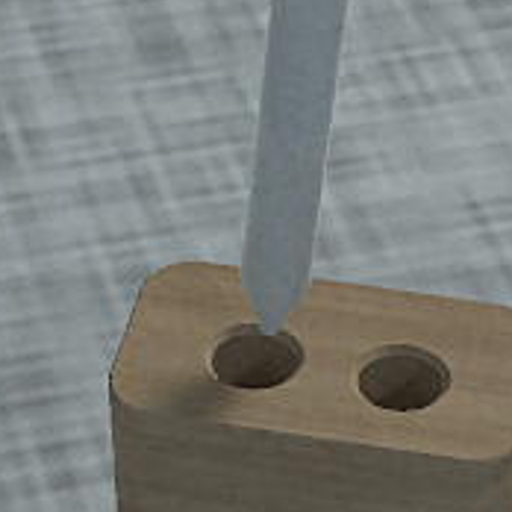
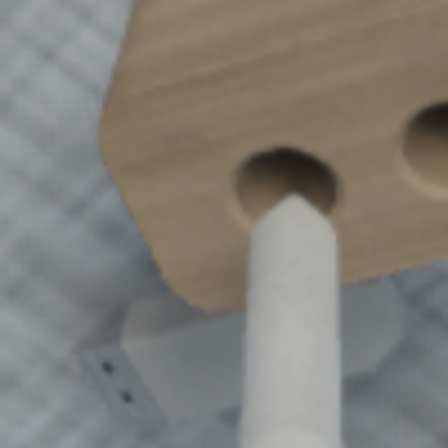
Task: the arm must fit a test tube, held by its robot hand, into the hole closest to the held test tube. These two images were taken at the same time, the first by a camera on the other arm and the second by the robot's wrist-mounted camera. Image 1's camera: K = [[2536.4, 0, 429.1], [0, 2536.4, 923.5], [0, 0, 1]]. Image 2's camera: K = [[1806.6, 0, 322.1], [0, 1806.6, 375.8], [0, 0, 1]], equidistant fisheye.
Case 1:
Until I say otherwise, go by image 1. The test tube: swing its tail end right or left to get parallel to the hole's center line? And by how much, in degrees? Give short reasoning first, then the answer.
Tip at (268, 329)
30 mm back along its center line: (297, 99)
If it were straight, that would be at (268, 104)
The difference has a component of 29.4 px right
At about 9.45 px/mm, that's 29.4 / 9.45 = 3.1 mm
Its tail end leans asin(3.1 / 30) = 6° that way, so its tip points left
Answer: left, 6°

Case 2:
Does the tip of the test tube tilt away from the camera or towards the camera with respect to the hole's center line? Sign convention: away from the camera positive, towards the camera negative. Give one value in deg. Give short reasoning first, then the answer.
If it were straight, the test tube would be seen about 51° from end-on
It's seen about 53° from end-on
Its tail end leans 53 - 51 = 2° away from the camera, so its tip points towards the camera
Answer: -2

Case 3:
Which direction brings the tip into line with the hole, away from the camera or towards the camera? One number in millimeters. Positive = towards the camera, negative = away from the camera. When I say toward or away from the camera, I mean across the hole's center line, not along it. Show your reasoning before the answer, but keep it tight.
Image 1: tip at (268, 329), hole at (254, 356)
Image 2: tip at (294, 204), hole at (285, 195)
Let g be the gap along the axis, d the offset away from image 1's camera, and s the offset to the right in image 1
s ≈ 1.7 mm
In image 1 it looks 2.9 mm out along the axis: 0.77 g + 0.64 d = 2.9
In image 2 it looks 0.7 mm out along the axis: 0.58 g - 0.63 d - 0.51 s = 0.7
Solving: g = 3.3 mm, d = 0.6 mm
Answer: 0.6

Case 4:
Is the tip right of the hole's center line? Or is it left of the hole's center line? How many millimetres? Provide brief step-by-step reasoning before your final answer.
Tip at (268, 329), hole at (254, 356)
Gap along the axis ≈ 3.3 mm
Pushed straight in, it lands at (268, 352)
Its miss has a component of 14.7 px right
Scale that way ≈ 8.63 px/mm
Offset = 14.7 / 8.63 = 1.7 mm
Answer: right, 1.7 mm
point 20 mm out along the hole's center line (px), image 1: (253, 212)
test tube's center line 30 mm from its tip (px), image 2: (291, 390)
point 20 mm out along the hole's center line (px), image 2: (268, 326)
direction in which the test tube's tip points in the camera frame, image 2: [-0.01, -0.59, 0.81]
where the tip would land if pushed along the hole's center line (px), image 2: (296, 184)
